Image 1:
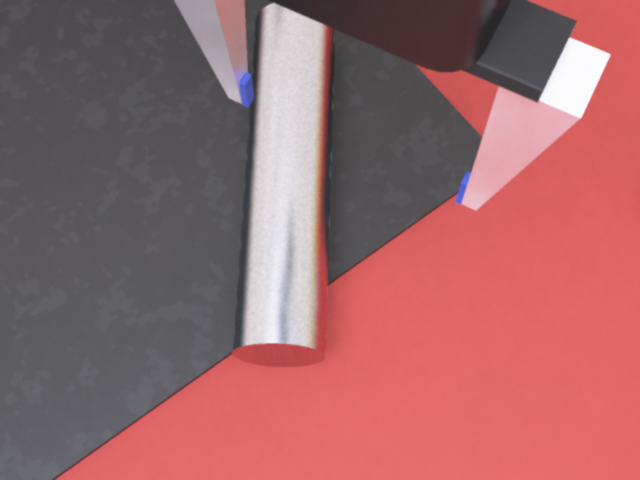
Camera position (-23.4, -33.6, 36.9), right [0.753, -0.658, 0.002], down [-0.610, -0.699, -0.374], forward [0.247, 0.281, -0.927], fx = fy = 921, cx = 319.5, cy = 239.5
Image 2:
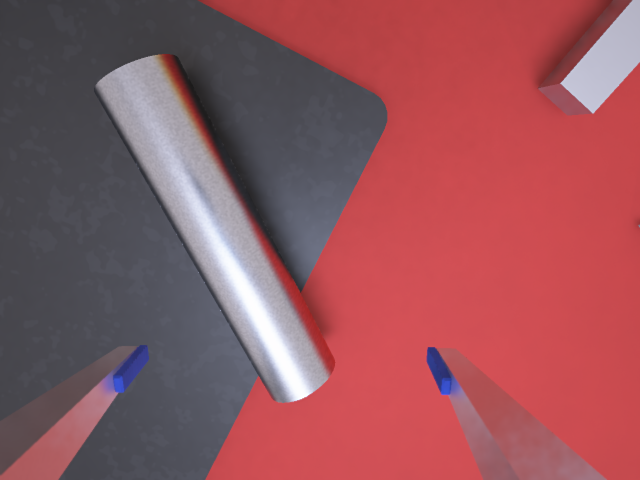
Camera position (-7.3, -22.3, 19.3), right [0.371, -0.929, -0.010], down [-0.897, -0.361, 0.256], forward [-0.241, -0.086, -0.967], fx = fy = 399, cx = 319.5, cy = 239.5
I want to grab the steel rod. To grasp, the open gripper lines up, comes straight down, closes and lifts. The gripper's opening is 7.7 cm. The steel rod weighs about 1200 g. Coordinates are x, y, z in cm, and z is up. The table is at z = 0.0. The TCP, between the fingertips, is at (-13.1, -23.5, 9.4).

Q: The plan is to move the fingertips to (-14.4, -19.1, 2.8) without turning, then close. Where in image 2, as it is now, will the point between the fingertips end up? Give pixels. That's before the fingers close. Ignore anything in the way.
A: (195, 262)

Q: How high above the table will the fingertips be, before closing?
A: 2.8 cm

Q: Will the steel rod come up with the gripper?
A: No
